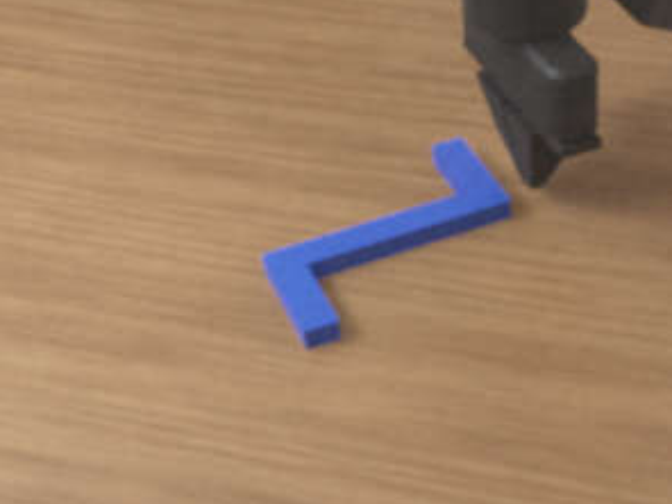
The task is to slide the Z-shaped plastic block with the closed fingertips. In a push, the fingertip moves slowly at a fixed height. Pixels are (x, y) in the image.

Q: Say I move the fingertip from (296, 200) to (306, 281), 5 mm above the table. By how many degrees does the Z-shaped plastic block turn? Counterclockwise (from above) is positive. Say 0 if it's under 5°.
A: 18

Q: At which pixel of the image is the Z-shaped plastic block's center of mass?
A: (389, 235)
